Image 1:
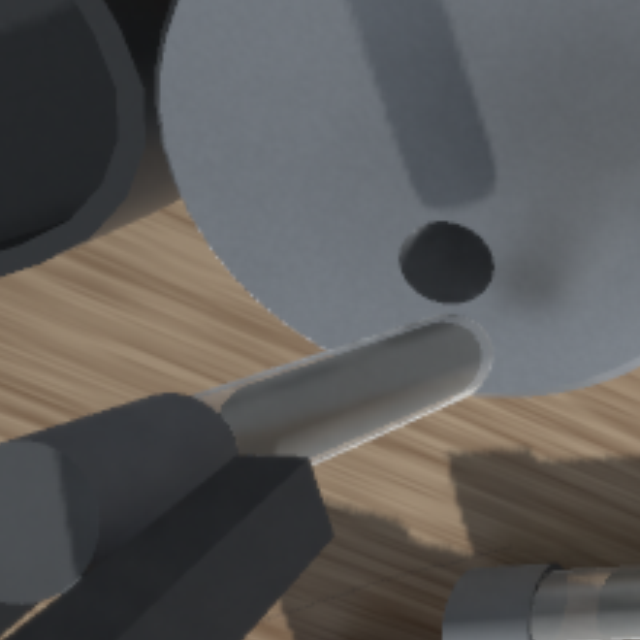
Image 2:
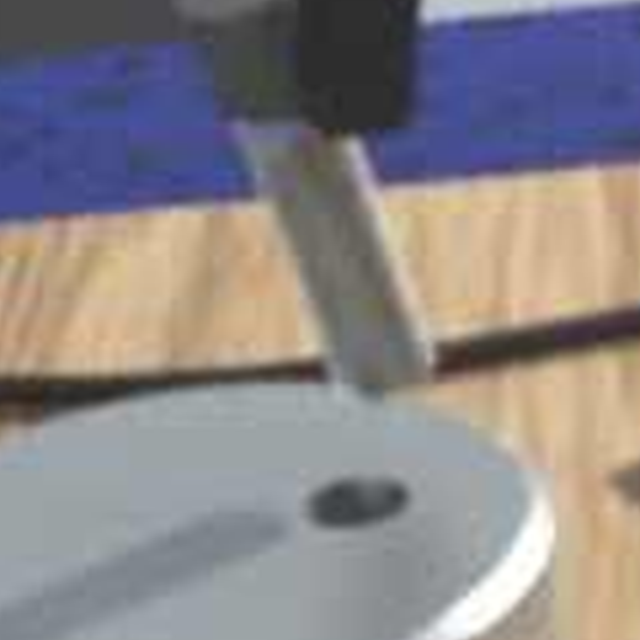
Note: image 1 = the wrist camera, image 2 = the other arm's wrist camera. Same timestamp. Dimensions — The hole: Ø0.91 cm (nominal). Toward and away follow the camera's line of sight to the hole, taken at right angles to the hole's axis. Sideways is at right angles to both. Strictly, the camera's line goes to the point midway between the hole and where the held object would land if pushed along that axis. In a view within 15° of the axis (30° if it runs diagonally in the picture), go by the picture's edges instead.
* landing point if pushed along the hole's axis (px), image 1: (495,318)

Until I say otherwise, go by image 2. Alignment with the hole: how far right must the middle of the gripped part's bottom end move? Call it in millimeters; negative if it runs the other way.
-4.1
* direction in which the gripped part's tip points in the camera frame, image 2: [0.21, 0.66, 0.72]
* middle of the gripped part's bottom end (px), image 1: (454,354)

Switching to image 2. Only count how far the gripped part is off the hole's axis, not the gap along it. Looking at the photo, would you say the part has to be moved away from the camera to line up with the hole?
No

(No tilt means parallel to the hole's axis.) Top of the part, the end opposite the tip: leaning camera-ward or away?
Camera-ward
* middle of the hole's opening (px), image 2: (355,502)

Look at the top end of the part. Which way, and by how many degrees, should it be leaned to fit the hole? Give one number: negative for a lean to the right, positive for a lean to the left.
-10°

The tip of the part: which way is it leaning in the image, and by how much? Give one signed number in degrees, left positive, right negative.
-10°
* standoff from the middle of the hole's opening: 7.6 mm
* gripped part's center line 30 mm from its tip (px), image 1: (151,471)
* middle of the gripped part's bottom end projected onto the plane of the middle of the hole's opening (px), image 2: (400,462)
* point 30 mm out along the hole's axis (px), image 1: (218,428)
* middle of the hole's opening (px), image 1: (446,263)
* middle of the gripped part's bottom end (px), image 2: (387,379)
